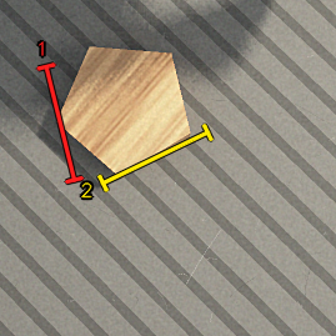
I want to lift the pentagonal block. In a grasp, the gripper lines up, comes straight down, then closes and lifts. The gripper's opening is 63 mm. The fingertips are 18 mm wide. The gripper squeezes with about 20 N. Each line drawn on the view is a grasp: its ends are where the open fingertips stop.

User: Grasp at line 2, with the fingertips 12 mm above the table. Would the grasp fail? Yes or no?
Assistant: No
